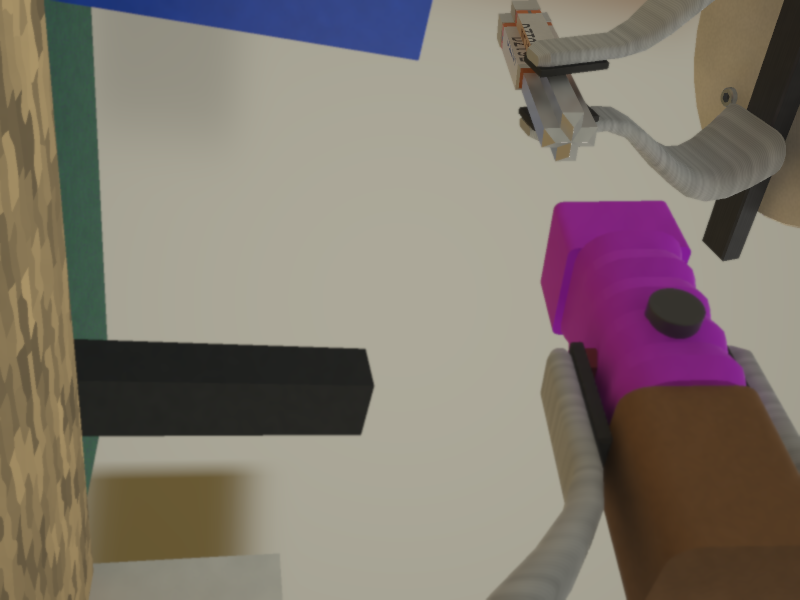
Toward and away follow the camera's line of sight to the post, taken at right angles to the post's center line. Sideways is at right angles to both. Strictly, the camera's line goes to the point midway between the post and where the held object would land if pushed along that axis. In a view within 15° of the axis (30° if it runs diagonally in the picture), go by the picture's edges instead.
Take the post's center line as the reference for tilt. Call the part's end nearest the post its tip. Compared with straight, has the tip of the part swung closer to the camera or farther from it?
closer

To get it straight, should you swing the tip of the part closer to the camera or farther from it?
farther

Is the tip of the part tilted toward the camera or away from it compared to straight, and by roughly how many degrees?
Toward the camera, 1.6°

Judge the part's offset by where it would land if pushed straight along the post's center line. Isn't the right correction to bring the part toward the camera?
Yes

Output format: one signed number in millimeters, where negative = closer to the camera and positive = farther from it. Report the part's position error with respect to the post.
1.0

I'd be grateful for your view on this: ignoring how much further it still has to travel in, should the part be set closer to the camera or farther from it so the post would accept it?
closer

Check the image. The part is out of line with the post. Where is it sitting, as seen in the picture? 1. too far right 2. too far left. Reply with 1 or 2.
2

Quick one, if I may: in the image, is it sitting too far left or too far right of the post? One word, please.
left
